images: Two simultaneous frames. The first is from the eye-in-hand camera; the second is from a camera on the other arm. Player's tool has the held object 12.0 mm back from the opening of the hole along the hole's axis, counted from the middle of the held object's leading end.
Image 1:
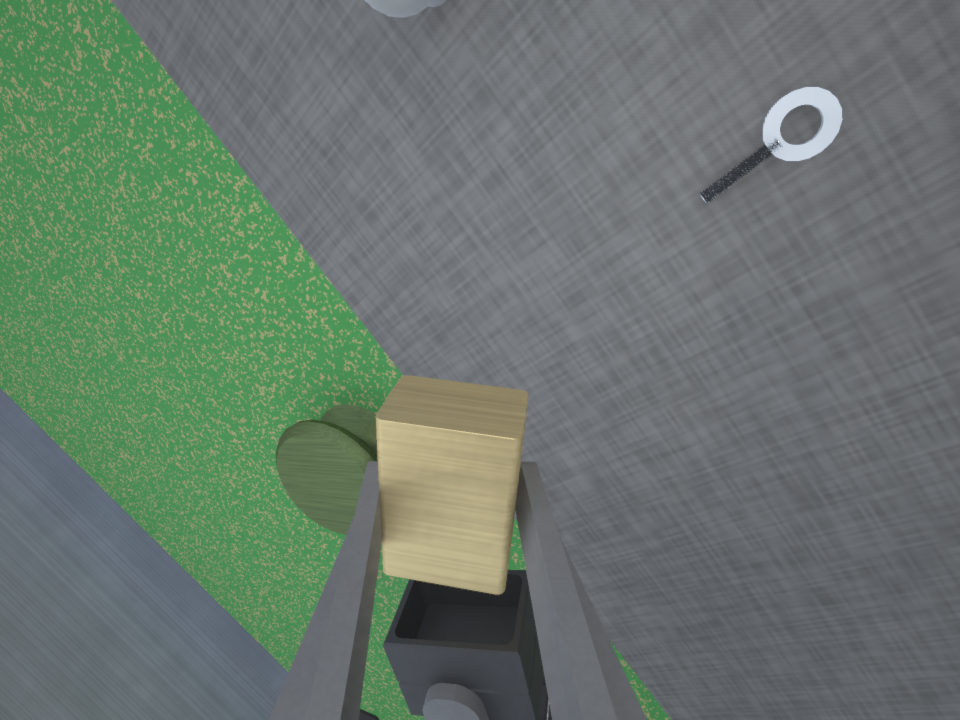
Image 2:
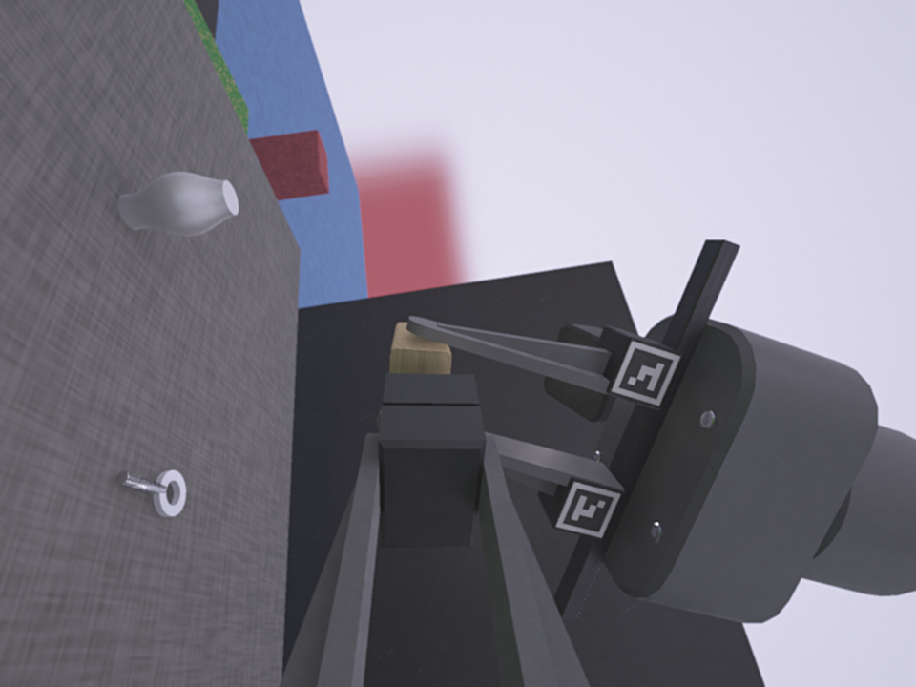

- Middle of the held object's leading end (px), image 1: (450, 553)
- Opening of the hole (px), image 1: (460, 604)
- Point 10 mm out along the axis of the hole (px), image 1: (449, 569)
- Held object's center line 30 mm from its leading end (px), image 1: (455, 429)
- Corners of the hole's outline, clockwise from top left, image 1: (417, 571), (523, 574), (512, 645), (392, 637)
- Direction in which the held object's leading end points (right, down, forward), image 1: [-0.06, 0.89, 0.45]
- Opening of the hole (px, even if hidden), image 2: (428, 423)
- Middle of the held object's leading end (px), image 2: (418, 394)
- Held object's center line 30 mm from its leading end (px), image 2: (417, 363)
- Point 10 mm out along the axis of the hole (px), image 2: (427, 399)
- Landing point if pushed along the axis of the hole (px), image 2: (418, 423)
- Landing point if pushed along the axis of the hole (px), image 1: (462, 595)
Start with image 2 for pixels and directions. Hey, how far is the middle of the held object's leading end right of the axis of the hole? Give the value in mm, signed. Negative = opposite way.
-2.4
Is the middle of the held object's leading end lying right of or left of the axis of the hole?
Left
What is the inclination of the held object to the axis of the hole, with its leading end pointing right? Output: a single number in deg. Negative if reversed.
+1
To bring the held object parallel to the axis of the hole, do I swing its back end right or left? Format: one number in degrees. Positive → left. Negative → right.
-1
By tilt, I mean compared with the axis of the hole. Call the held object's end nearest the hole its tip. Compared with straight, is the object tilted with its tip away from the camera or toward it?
It's tilted with its tip toward the camera.
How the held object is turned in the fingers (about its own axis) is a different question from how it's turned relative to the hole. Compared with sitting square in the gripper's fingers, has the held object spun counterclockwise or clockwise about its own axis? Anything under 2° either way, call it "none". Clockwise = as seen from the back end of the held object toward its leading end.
Clockwise
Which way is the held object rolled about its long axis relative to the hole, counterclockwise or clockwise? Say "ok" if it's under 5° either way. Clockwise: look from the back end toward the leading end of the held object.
ok
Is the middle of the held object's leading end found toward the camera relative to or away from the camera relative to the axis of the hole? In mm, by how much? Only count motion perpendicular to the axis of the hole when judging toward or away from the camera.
Toward, 0.1 mm
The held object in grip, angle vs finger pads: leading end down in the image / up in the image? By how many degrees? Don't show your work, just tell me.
0°
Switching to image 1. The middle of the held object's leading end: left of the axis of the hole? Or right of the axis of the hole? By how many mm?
Right, 1.1 mm
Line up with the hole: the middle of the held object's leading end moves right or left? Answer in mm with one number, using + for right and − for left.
-1.1
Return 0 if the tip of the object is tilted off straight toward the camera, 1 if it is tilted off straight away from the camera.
1
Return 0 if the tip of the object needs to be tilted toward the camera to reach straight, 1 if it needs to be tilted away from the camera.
0
